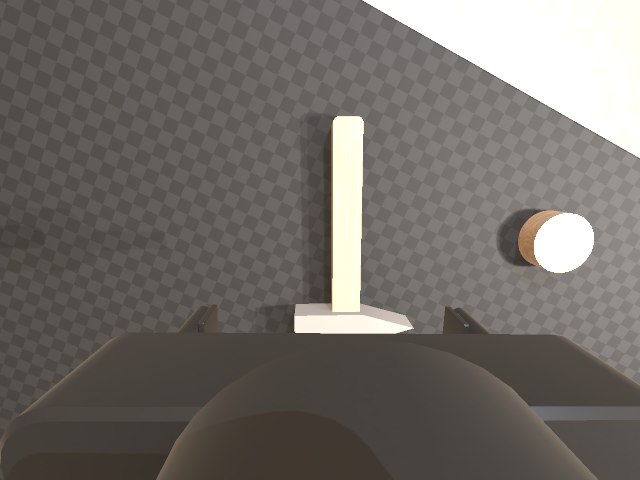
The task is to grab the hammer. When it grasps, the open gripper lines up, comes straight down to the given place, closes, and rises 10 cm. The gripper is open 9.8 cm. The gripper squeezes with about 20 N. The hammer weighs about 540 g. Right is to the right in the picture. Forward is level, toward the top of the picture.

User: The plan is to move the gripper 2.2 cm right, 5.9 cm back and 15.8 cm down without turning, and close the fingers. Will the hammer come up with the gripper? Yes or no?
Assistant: Yes

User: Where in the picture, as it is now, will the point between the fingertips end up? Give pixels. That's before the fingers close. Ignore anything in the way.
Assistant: (344, 305)

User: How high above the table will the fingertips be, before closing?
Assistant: 0.9 cm
